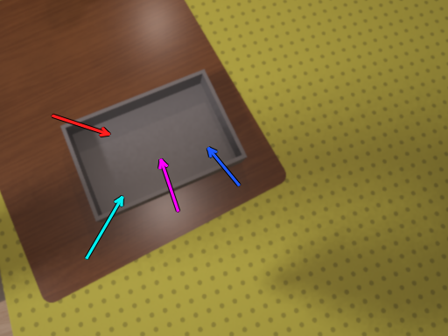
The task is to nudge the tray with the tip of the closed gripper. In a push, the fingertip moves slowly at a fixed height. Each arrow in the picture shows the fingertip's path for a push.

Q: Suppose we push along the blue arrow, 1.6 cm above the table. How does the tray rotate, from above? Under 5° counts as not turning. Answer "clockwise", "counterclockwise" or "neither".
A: counterclockwise
